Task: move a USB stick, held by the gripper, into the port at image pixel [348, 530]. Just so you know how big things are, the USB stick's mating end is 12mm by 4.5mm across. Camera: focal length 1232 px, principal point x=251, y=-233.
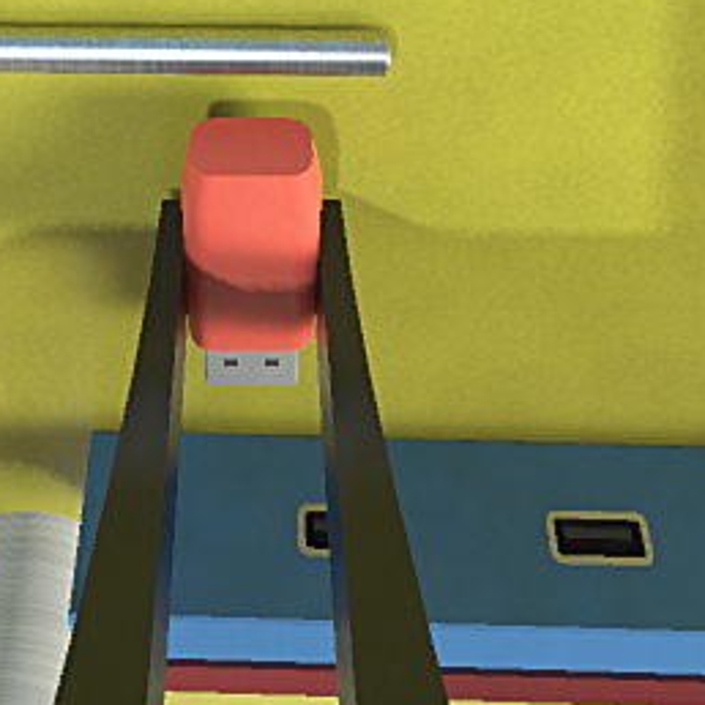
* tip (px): x=251, y=369
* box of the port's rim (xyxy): [305, 510, 393, 550]
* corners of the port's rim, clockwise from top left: x=305, y=510, x=390, y=513, x=393, y=550, x=305, y=548
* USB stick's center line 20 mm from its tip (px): x=251, y=283
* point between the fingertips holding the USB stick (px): x=251, y=238
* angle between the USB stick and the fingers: 74°
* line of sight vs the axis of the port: 23°
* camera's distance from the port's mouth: 20.9 cm
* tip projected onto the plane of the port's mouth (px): x=251, y=485
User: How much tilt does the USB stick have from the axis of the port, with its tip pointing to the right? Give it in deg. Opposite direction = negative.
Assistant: 0
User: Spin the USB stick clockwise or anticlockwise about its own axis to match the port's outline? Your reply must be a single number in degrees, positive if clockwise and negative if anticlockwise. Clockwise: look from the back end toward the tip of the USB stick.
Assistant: 1
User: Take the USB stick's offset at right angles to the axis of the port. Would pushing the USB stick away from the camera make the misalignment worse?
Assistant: Yes
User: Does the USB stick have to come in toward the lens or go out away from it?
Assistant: in
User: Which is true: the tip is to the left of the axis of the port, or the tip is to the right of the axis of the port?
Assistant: left
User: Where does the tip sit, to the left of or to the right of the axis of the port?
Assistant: left
